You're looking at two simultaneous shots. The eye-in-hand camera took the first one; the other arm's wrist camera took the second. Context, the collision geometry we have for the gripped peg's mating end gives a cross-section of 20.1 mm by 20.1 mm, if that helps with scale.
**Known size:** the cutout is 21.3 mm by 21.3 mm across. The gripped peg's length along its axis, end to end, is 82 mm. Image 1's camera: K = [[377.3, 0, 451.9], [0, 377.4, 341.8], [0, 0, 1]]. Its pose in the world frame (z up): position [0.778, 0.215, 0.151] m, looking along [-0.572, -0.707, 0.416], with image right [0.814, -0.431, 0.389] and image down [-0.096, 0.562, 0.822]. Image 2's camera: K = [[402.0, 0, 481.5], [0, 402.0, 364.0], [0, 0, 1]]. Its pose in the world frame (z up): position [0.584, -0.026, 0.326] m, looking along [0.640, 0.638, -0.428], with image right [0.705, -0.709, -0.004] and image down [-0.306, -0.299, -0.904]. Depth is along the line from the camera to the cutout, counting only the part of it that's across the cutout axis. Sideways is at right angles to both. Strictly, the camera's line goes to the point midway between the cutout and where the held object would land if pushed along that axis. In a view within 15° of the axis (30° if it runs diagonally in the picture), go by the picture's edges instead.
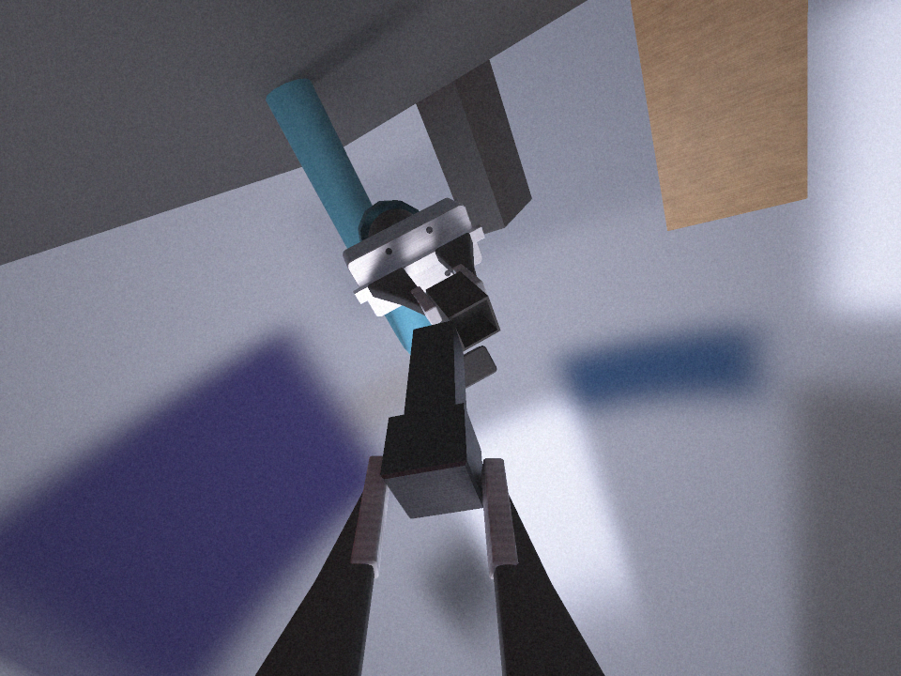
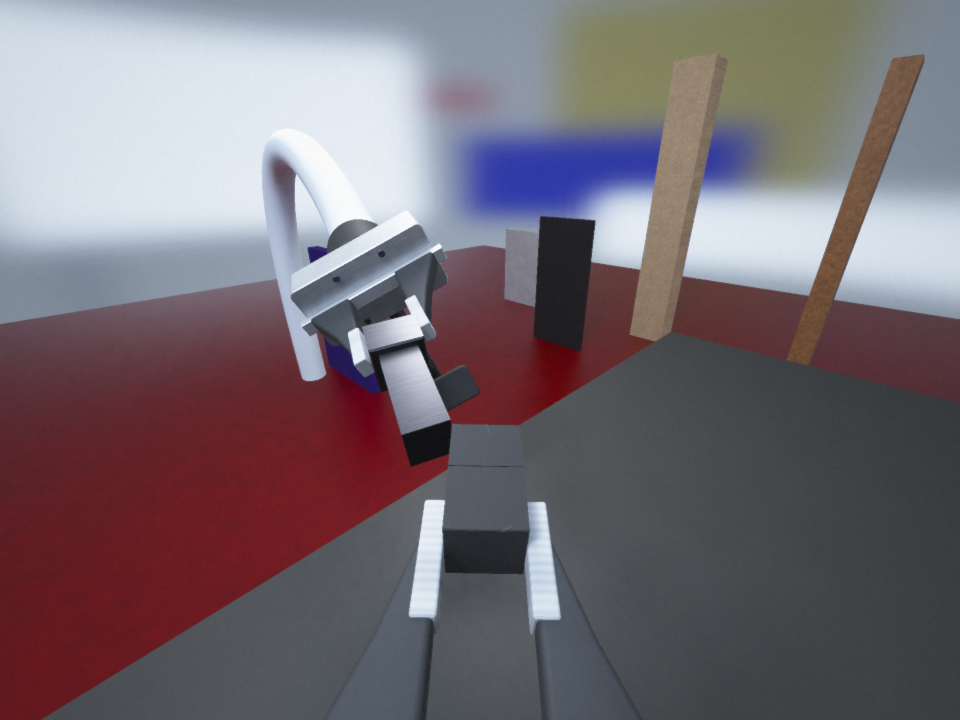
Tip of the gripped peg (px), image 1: [438, 340]
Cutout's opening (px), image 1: [475, 324]
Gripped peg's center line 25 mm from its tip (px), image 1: [438, 374]
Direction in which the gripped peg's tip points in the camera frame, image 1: [-0.02, -0.62, 0.79]
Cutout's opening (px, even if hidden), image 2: [485, 447]
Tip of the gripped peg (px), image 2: [430, 443]
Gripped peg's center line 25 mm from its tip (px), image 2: [416, 405]
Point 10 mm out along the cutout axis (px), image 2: [485, 428]
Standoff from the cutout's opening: 11 mm
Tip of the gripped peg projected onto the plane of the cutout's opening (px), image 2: [427, 464]
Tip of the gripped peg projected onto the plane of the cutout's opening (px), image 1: [432, 331]
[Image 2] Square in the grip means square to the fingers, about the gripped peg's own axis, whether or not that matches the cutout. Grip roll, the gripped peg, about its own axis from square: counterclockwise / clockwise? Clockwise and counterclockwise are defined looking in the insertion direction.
Counterclockwise
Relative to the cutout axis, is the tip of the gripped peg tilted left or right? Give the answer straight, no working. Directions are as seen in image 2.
Right
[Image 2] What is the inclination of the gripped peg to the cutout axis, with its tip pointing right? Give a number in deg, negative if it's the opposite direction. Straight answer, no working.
21
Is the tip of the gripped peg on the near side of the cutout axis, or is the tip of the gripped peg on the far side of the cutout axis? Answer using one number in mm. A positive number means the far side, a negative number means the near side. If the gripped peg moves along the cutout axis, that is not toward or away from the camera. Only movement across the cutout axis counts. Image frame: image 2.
12
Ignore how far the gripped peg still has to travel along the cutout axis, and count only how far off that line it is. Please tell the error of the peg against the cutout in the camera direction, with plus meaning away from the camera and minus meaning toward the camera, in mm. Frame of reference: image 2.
+12 mm
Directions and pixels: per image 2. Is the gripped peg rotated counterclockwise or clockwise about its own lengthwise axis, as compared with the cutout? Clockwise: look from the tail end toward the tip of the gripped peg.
Clockwise
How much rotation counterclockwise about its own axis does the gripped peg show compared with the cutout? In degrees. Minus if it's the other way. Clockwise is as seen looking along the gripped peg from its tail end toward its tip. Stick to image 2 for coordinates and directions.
-5
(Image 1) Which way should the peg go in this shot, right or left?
It should go right.
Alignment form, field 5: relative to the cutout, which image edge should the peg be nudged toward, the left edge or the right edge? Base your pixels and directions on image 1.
Right edge
